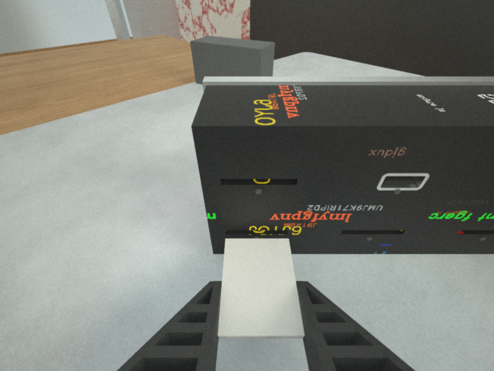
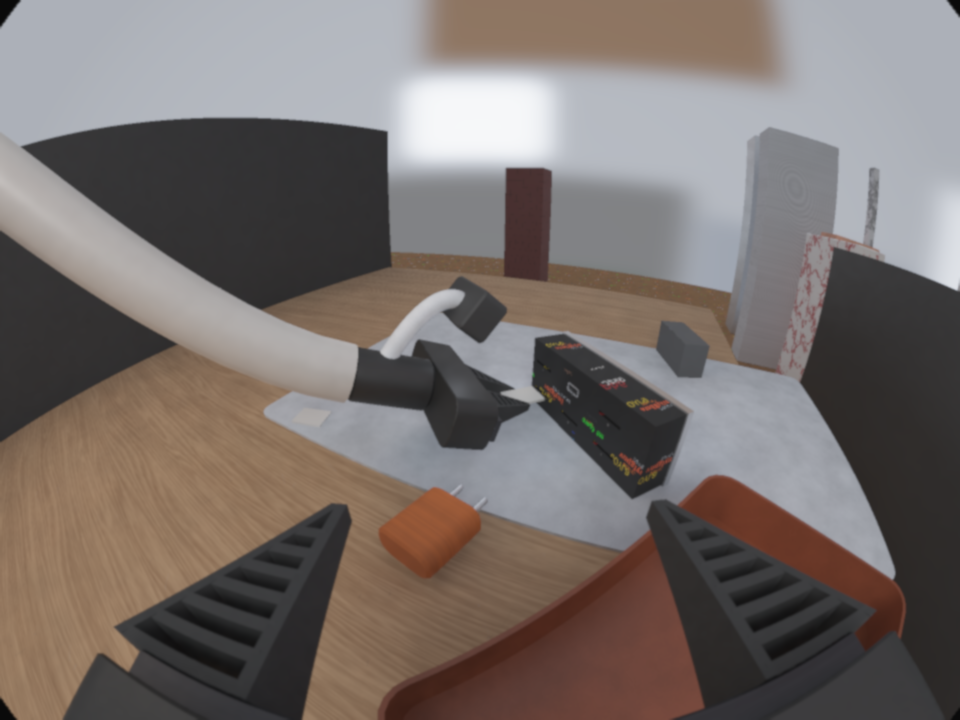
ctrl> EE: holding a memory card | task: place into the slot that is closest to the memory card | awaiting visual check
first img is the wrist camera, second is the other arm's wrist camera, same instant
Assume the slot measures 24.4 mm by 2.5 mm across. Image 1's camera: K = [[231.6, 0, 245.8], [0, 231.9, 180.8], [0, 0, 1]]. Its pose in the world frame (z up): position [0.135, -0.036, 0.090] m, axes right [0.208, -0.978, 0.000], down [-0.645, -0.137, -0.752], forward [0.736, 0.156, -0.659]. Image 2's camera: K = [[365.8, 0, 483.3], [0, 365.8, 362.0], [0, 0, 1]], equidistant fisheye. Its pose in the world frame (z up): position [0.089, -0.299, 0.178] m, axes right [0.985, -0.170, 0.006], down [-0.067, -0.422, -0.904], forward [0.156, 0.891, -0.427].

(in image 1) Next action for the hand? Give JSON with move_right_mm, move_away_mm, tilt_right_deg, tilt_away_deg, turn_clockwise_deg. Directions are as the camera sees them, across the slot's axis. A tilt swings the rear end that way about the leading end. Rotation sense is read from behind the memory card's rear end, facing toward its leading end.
{"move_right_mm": -0.1, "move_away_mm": -0.1, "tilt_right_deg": 0, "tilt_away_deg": 0, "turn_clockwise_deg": 0}
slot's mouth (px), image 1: [256, 232]
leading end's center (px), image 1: [256, 239]
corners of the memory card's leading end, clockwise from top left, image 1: [225, 238], [288, 238], [288, 241], [225, 241]
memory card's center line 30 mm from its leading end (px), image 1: [260, 329]
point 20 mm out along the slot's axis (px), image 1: [258, 282]
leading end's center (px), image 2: [538, 392]
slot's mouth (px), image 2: [541, 392]
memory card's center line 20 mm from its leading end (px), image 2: [518, 397]
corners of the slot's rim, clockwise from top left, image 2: [534, 384], [548, 397], [548, 399], [534, 387]
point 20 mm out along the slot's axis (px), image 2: [521, 396]
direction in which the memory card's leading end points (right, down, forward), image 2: [0.93, -0.15, 0.34]
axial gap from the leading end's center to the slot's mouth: 3.4 mm
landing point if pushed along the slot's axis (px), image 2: [541, 392]
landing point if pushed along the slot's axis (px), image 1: [256, 232]
